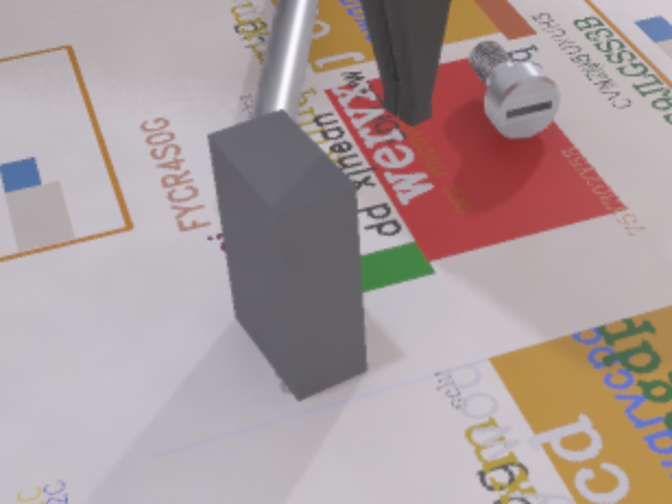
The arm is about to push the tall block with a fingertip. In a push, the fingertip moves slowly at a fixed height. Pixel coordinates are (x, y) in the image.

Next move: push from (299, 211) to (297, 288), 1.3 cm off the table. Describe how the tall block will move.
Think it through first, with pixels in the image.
In the image, it goes mostly down.
The center of mass is at (290, 257). Projected to the push's height, it's at (296, 316).
The push's line passes through the center of mass.
Pushing down, through the center of mass, slides it with almost no turn.
Answer: It slides along with almost no turn.
